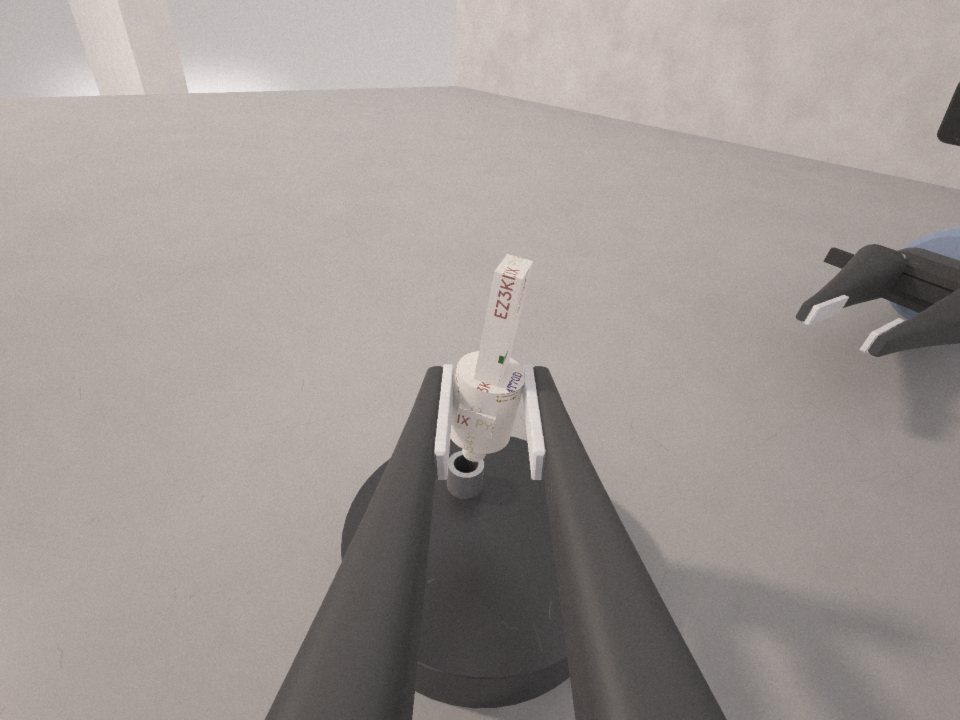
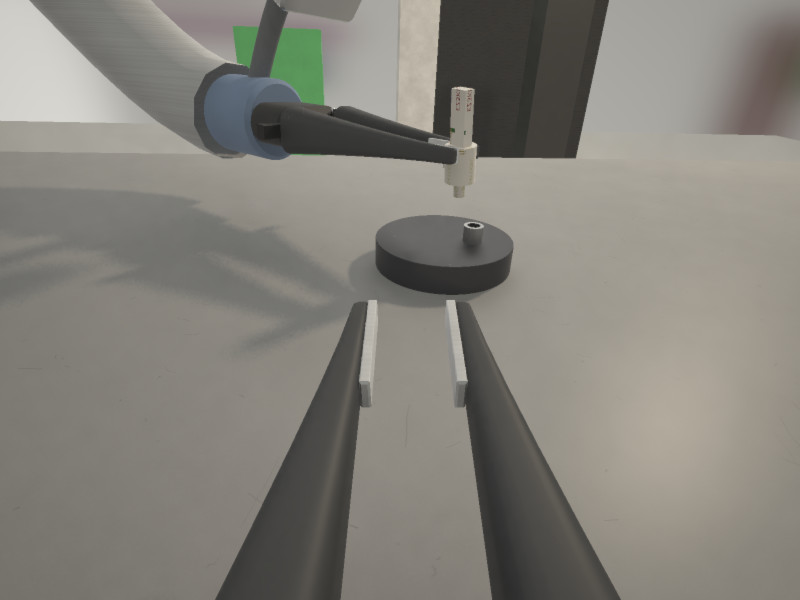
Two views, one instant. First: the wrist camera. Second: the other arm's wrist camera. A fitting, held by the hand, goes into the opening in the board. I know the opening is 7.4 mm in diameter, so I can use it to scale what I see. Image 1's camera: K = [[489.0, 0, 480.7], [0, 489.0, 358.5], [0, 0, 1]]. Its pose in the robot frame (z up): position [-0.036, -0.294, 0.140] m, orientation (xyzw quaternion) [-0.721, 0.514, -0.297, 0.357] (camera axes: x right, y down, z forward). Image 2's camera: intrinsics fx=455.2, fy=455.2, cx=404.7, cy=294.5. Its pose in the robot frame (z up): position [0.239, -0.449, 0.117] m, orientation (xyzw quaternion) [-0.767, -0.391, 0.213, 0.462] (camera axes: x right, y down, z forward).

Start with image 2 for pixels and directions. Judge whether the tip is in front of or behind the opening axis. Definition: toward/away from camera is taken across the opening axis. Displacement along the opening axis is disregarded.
Behind

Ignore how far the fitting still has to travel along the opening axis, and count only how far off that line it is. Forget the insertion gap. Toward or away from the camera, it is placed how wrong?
Too far away from the camera

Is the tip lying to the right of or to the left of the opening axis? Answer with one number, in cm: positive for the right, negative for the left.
-1.02

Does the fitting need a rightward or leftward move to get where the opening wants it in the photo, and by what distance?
Rightward, 10.2 mm

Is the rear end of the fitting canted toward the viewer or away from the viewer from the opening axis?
Toward
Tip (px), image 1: (473, 453)
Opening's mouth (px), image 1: (466, 463)
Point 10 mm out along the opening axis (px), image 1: (467, 440)
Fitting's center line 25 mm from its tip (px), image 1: (489, 382)
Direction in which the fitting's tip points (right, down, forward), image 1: [-0.16, 0.81, 0.57]
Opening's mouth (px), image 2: (473, 225)
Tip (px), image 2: (458, 196)
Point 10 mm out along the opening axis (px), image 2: (475, 208)
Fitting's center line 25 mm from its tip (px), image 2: (460, 151)
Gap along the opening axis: 1.55 cm
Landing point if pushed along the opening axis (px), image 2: (456, 222)
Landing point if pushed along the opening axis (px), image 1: (471, 490)
